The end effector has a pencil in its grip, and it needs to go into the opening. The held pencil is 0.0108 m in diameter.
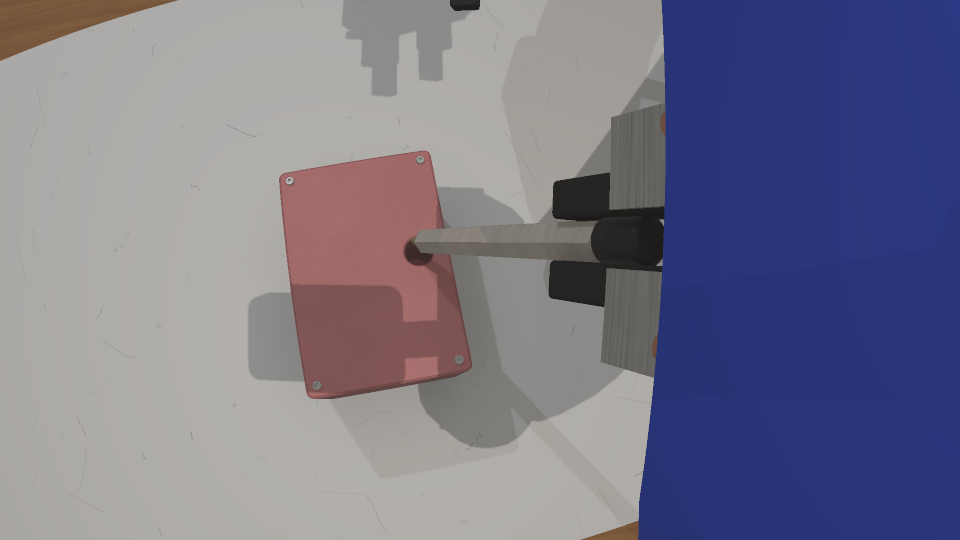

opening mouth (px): (419, 250)
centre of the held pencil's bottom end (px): (411, 241)
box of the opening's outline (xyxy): [404, 236, 433, 265]
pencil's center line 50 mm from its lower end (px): (456, 240)
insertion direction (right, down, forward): [-0.13, 0.23, 0.96]
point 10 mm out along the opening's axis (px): (419, 244)
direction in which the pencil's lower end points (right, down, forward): [-0.44, -0.05, 0.90]
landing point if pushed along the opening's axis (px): (411, 243)
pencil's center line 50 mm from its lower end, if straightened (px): (413, 201)

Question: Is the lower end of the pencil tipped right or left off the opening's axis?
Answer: left

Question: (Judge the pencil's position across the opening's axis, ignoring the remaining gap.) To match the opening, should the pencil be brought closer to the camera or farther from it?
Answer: Closer

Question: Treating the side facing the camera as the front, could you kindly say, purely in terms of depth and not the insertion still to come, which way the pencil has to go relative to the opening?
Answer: Toward the front

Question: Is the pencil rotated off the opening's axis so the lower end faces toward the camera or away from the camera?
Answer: away

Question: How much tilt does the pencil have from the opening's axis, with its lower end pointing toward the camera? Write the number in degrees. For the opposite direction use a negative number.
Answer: -15.2
